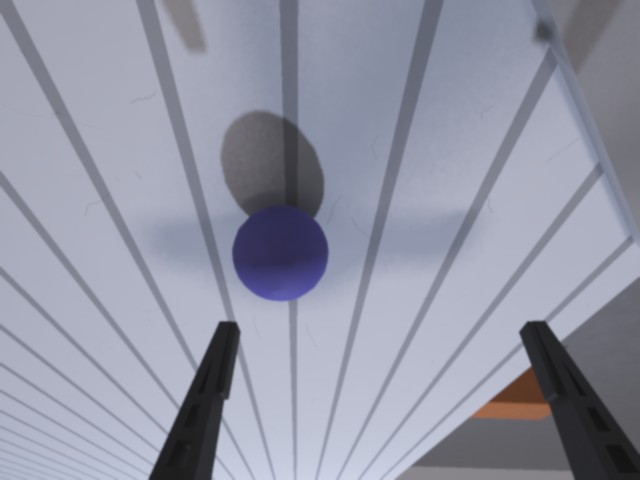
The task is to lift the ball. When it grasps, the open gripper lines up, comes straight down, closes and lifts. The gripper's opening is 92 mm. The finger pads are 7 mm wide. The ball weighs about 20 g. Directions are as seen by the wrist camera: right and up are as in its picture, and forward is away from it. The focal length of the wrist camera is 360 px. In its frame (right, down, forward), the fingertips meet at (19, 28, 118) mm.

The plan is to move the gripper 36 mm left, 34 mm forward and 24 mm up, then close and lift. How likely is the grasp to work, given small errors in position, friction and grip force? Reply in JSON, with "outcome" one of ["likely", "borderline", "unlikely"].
{"outcome": "likely"}
